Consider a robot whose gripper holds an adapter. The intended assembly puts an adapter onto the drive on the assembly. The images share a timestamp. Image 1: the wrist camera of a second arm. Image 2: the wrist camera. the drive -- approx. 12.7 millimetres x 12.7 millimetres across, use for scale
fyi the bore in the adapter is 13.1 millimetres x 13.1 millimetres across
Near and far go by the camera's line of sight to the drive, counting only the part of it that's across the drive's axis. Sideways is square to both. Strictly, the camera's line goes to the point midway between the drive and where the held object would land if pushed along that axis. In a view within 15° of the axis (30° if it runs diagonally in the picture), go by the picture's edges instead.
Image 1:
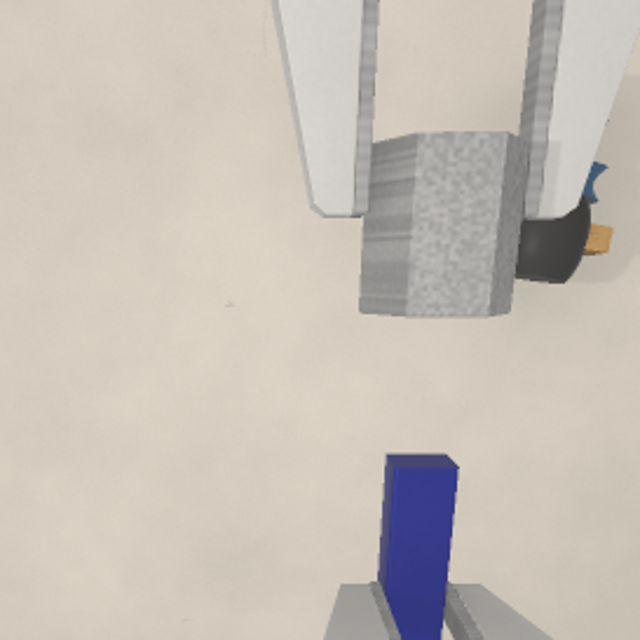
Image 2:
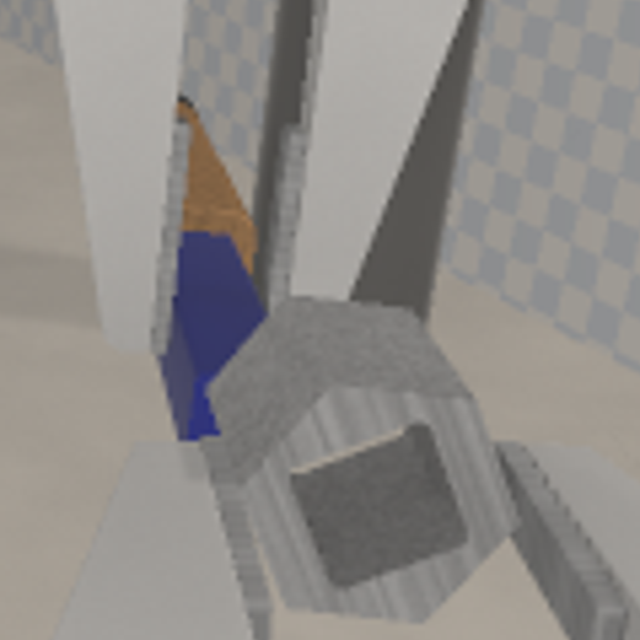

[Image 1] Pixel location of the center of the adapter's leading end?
[434, 313]
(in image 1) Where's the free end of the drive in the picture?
[421, 460]
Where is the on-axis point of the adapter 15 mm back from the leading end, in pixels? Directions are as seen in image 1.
[442, 216]
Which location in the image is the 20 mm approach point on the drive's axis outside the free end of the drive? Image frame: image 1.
[429, 358]
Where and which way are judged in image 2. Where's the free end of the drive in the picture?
[241, 425]
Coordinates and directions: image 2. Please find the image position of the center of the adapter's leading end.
[328, 401]
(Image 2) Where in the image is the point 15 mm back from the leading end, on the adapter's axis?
[356, 460]
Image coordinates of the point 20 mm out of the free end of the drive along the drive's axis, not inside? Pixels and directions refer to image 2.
[265, 494]
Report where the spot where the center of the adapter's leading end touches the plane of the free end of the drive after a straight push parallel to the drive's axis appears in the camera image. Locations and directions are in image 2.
[284, 311]
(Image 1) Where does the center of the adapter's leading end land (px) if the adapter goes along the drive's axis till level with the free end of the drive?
[420, 479]
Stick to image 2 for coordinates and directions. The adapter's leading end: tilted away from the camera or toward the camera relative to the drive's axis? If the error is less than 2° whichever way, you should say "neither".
neither
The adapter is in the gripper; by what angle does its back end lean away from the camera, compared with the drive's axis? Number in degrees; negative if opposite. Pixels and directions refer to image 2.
0
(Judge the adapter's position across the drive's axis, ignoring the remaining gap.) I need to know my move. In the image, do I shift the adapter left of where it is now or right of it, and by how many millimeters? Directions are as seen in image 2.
Left of it, 9.9 mm
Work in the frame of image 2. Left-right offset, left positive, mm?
-9.9 mm
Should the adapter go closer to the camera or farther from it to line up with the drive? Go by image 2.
Farther
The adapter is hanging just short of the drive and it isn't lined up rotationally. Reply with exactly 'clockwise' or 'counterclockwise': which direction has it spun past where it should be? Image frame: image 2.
counterclockwise
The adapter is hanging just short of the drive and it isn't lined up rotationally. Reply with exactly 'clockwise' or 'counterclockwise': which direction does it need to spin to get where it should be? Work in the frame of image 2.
clockwise
